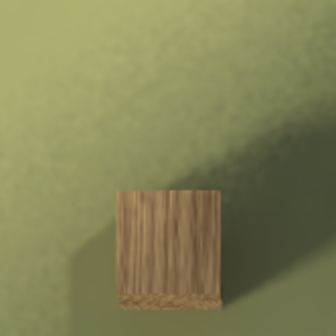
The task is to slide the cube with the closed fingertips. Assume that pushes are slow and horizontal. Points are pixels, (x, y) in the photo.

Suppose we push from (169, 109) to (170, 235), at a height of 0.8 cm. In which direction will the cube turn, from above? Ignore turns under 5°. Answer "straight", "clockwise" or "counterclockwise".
straight
